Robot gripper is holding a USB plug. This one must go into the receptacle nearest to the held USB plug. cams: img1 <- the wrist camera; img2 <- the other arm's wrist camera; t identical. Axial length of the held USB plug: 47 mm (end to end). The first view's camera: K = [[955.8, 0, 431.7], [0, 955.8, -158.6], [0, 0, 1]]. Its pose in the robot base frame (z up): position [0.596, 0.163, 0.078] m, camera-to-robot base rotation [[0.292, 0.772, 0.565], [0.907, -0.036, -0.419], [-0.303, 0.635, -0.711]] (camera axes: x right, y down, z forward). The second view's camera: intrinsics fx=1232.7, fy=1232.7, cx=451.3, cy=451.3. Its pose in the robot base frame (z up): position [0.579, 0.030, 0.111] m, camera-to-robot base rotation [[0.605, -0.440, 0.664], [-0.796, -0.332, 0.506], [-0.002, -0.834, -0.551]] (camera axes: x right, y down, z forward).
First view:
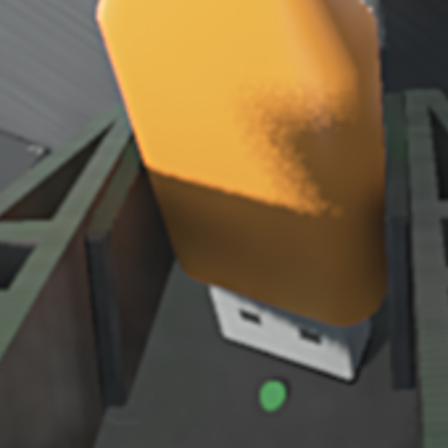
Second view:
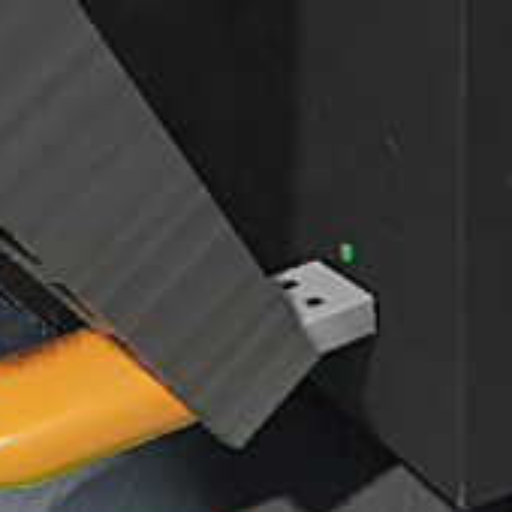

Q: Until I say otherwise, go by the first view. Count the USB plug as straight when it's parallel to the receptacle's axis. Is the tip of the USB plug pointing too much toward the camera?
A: Yes
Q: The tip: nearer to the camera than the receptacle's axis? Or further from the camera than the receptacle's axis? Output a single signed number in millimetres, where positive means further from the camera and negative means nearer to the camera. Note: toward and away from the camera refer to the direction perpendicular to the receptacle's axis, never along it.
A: -0.1
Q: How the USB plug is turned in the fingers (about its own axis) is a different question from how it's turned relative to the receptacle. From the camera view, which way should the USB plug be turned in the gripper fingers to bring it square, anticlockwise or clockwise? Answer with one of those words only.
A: anticlockwise
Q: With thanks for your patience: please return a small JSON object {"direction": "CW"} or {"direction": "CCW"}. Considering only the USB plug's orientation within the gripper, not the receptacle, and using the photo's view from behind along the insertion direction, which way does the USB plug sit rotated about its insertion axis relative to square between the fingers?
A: {"direction": "CW"}
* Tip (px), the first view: (297, 332)
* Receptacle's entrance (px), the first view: (298, 332)
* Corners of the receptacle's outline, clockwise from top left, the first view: (245, 283), (375, 327), (355, 386), (220, 338)
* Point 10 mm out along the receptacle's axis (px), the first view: (288, 283)
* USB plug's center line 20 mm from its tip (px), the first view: (272, 205)
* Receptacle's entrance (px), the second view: (350, 295)
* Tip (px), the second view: (347, 294)
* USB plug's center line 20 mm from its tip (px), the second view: (187, 355)
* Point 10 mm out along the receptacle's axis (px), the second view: (271, 318)
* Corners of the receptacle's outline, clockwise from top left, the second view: (322, 256), (378, 295), (380, 336), (325, 294)
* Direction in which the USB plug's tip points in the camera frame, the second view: [0.80, -0.38, 0.46]
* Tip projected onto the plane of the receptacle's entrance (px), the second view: (350, 293)
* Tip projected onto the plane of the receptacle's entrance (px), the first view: (298, 334)
